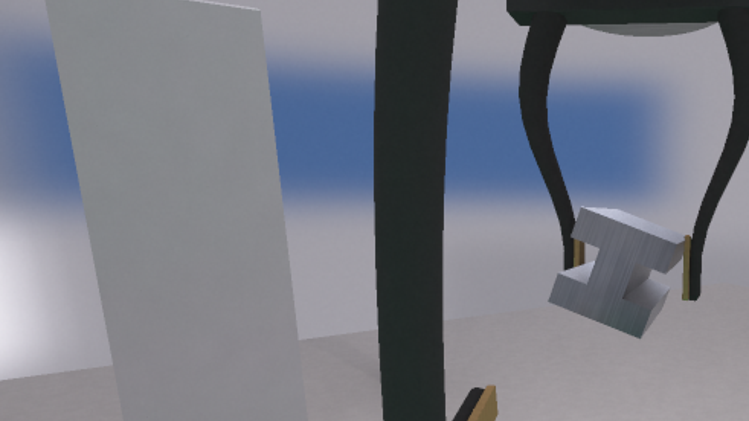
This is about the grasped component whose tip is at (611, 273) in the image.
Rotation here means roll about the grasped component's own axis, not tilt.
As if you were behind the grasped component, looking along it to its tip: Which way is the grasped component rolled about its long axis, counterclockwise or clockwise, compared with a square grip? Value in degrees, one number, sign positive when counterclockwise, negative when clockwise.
20
